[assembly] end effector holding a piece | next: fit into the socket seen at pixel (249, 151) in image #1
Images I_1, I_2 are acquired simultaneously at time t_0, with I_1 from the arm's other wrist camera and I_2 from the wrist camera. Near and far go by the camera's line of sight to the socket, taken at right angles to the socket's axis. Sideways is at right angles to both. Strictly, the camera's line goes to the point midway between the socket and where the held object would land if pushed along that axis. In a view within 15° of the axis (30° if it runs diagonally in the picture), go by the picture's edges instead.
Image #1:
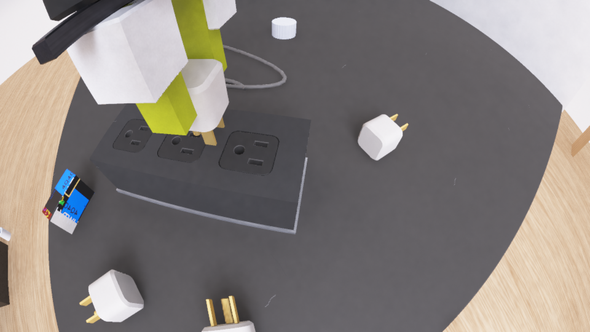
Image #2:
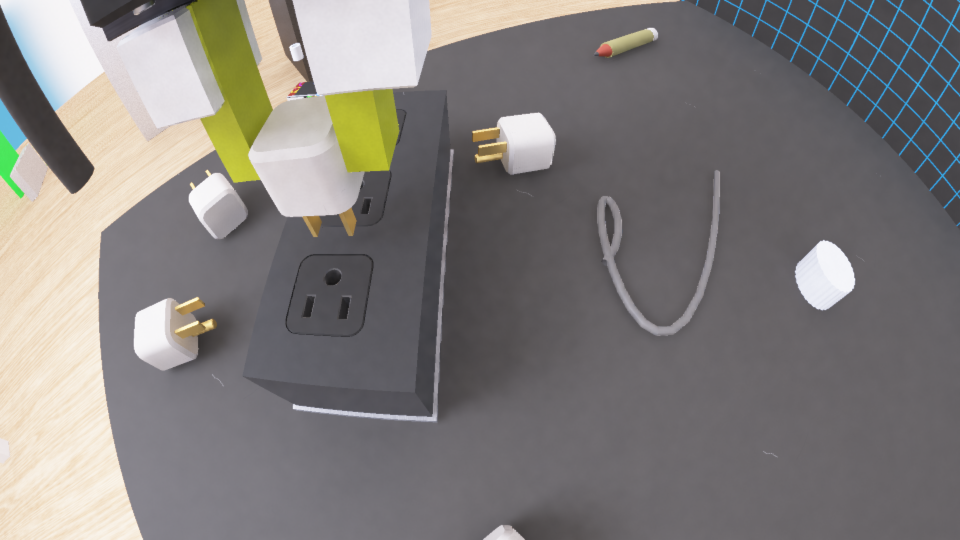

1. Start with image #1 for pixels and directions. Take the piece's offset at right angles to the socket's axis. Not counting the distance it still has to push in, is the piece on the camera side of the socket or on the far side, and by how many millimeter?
On the far side, 13.0 mm.
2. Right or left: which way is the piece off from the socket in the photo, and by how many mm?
Left, 20.4 mm
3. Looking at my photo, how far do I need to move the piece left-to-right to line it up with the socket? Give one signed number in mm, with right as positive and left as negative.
+20.4 mm
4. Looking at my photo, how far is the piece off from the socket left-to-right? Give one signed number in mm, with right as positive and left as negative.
-20.4 mm
